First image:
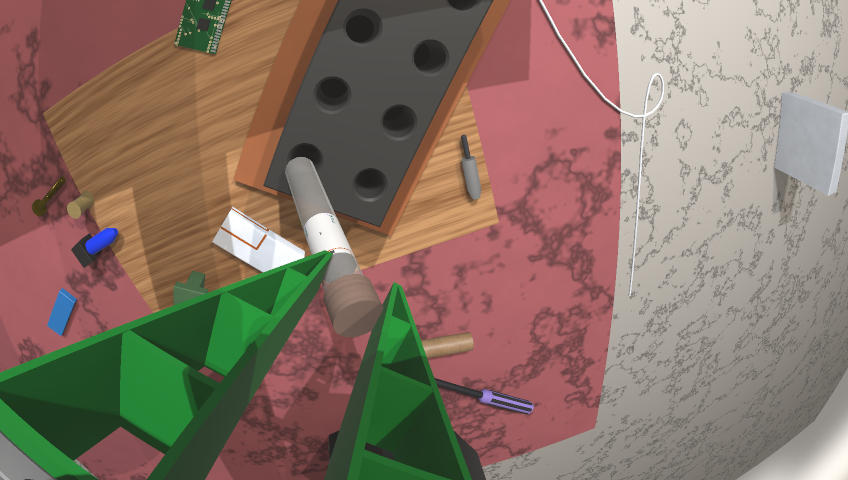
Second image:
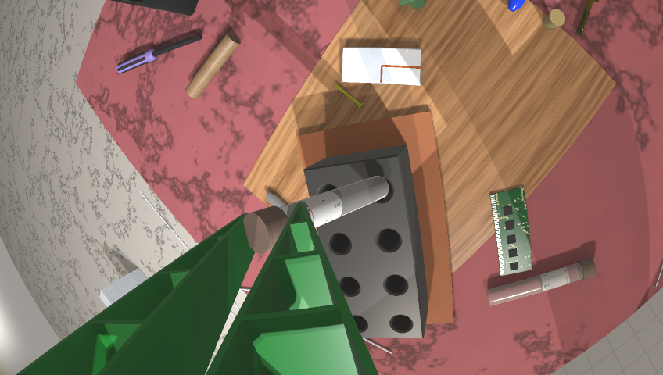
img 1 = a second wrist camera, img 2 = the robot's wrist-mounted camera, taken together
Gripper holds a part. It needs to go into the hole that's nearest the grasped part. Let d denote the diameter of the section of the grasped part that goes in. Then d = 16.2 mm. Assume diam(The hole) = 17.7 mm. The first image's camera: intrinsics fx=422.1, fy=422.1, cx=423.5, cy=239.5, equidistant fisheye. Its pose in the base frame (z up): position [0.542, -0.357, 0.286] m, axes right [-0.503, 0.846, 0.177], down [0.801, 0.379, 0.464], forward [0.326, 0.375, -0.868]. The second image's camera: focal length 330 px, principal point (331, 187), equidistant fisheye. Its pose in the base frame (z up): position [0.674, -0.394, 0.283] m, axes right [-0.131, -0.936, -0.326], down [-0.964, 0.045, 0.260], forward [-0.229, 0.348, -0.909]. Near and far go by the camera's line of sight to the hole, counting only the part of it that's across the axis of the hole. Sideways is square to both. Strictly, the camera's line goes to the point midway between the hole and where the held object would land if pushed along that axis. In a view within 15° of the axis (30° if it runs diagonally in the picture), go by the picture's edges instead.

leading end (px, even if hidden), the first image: (299, 169)
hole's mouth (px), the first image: (305, 160)
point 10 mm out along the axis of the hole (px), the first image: (303, 166)
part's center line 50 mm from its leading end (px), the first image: (319, 222)
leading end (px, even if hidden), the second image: (379, 186)
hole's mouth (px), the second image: (379, 189)
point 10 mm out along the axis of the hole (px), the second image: (377, 193)
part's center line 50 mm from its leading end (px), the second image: (335, 203)
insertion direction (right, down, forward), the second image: [0.33, -0.26, 0.91]
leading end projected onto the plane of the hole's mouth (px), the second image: (380, 184)
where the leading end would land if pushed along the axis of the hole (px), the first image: (300, 165)

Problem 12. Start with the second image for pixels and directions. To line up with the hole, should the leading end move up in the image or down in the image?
down

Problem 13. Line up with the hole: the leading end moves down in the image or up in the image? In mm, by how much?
down, 3.9 mm

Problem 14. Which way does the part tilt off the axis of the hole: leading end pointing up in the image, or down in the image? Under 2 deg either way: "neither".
neither

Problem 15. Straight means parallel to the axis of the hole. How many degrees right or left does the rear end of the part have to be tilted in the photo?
20° right.

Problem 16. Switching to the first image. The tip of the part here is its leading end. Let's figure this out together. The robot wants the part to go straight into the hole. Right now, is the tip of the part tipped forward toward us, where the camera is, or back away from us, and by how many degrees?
Forward toward us, 7 degrees.
